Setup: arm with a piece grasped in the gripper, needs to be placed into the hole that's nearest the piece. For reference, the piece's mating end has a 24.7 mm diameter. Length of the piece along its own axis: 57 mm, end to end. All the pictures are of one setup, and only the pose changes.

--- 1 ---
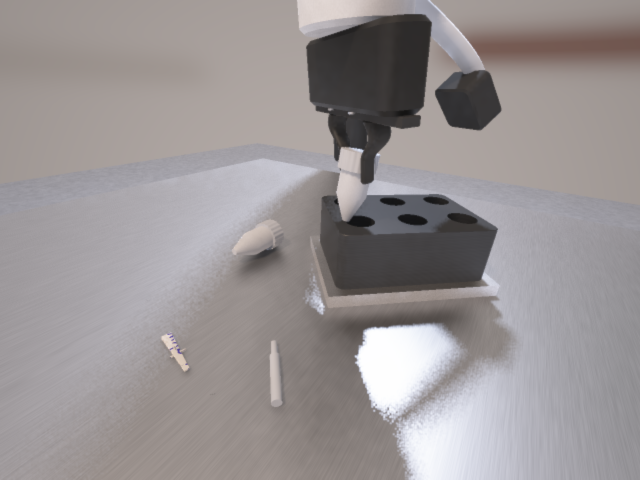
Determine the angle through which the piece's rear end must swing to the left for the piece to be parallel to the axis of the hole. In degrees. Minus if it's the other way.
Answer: 7.1
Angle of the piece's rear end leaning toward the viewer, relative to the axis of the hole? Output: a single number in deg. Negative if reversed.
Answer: -4.3
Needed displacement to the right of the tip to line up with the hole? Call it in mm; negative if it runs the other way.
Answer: 12.0
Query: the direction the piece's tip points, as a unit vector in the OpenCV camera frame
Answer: [-0.17, 0.91, 0.39]

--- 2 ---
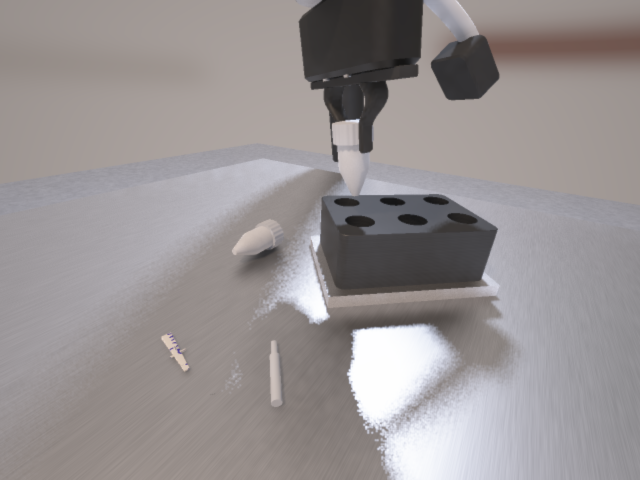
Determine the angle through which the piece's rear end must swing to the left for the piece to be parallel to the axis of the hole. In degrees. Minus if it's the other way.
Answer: -7.6
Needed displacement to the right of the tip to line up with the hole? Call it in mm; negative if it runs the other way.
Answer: 5.8
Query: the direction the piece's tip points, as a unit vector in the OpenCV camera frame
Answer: [0.10, 0.89, 0.44]

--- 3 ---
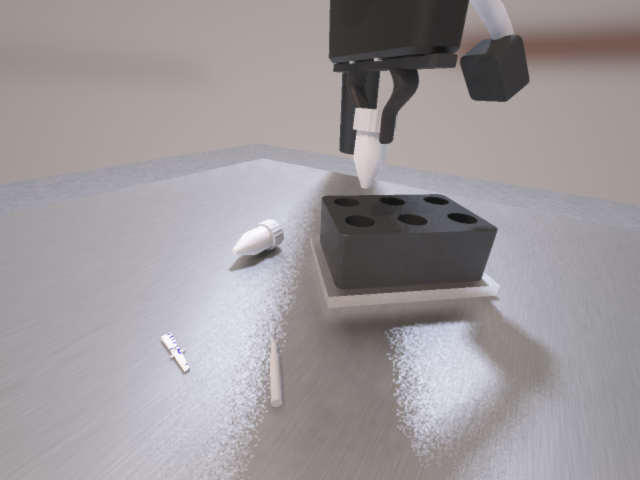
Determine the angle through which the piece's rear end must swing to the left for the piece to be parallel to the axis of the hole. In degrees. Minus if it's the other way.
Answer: 2.5
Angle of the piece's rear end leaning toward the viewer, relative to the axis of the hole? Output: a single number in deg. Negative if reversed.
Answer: -3.3
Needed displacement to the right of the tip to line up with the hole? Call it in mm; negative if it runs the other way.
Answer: -1.3
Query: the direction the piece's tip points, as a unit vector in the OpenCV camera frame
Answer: [-0.09, 0.91, 0.40]

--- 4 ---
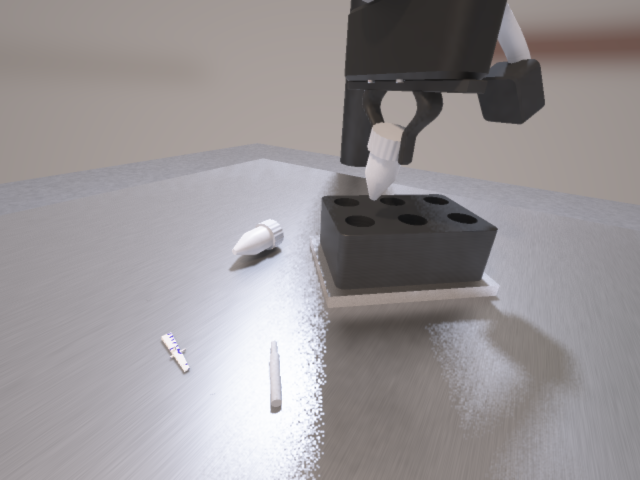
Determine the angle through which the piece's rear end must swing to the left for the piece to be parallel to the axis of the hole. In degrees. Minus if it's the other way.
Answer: 8.5
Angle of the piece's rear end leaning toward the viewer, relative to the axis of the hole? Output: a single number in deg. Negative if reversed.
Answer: 15.6
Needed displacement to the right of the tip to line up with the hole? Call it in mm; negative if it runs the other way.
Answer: -8.8
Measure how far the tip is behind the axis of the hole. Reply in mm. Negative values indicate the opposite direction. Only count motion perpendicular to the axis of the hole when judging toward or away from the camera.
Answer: 5.1
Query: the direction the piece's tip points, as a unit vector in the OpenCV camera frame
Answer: [-0.13, 0.72, 0.68]

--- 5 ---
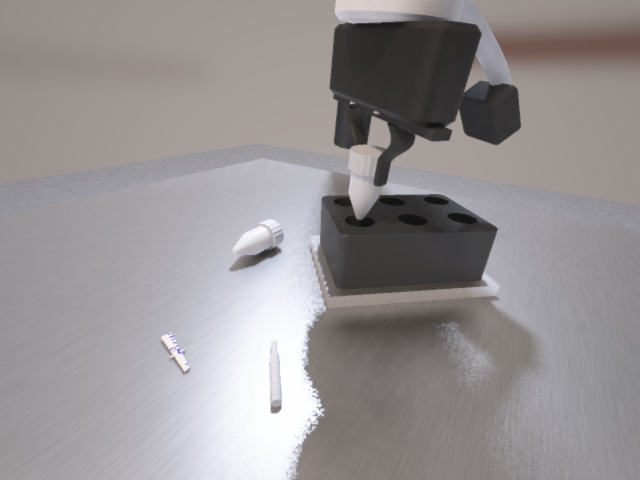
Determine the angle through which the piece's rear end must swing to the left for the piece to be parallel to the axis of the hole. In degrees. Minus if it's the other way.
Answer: 3.3
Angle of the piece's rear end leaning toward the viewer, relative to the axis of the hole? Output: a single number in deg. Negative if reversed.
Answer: 6.1
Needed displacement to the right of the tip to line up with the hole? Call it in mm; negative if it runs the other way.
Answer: 0.4
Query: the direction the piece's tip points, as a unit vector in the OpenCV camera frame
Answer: [-0.08, 0.83, 0.55]

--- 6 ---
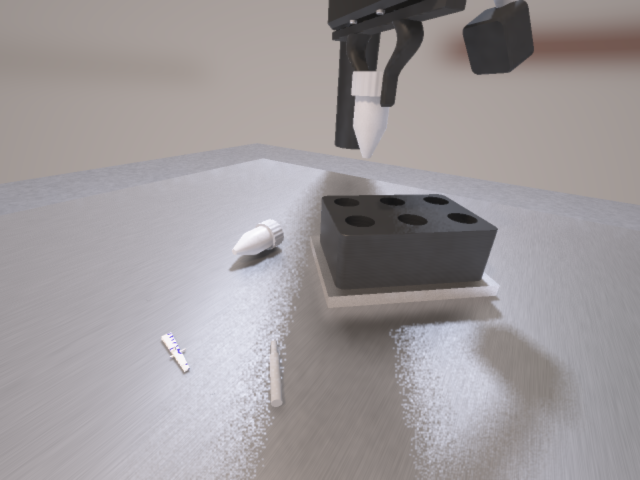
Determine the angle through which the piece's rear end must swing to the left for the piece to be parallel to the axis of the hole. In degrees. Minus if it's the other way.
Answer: 0.0
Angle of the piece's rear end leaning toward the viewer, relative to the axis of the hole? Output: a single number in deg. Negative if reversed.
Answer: 0.0
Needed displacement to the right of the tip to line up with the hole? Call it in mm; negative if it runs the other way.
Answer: 0.0
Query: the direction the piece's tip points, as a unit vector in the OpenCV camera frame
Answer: [-0.04, 0.89, 0.45]

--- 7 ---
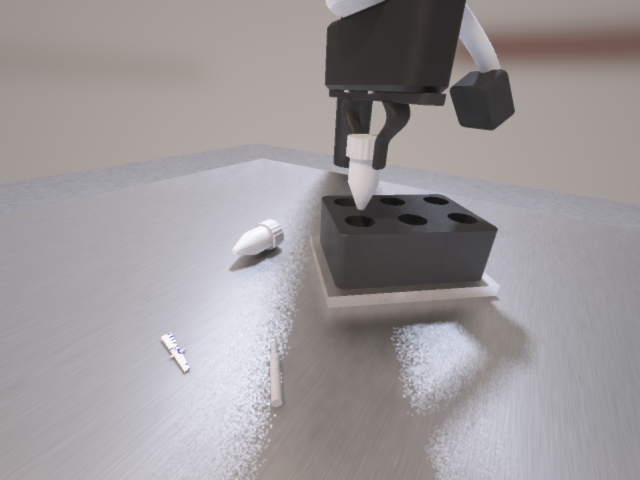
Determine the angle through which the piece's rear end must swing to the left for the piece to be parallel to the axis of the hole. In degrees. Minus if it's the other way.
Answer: -0.2
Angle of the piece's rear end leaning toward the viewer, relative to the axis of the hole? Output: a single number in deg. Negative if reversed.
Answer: -0.3
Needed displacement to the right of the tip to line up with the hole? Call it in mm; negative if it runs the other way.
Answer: 0.3
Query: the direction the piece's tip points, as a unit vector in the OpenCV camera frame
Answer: [-0.03, 0.90, 0.44]

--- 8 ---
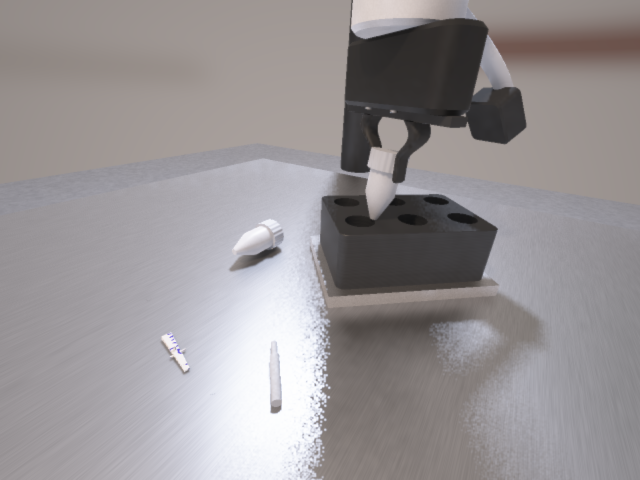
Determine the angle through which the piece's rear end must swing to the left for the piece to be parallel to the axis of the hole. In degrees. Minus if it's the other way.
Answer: 7.0
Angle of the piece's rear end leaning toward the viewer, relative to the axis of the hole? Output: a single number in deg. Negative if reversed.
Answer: -4.1
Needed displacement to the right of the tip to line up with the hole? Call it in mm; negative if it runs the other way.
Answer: -11.2
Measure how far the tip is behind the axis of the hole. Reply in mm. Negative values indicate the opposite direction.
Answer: 7.4
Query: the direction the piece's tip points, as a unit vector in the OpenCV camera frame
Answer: [-0.17, 0.90, 0.40]
